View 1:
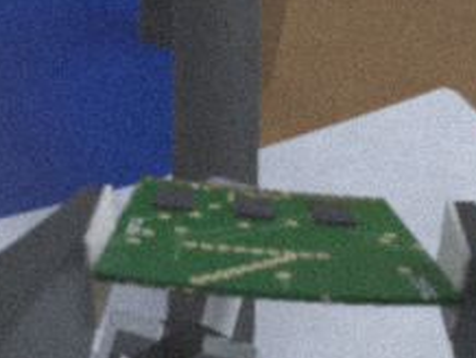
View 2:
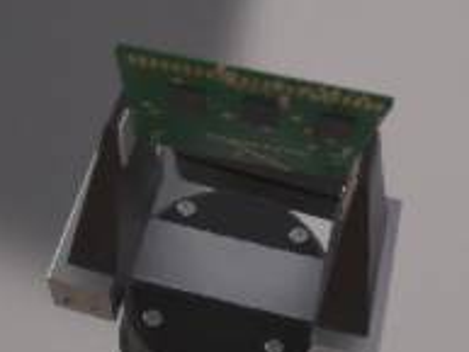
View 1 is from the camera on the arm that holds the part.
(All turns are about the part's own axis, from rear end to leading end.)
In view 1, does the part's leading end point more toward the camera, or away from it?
away
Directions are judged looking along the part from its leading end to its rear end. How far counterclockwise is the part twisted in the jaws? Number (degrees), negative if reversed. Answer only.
+4
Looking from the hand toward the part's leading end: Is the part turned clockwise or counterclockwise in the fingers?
clockwise
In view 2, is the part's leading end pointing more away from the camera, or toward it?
toward
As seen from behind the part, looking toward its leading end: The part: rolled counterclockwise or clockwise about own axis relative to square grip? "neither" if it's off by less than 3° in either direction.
clockwise
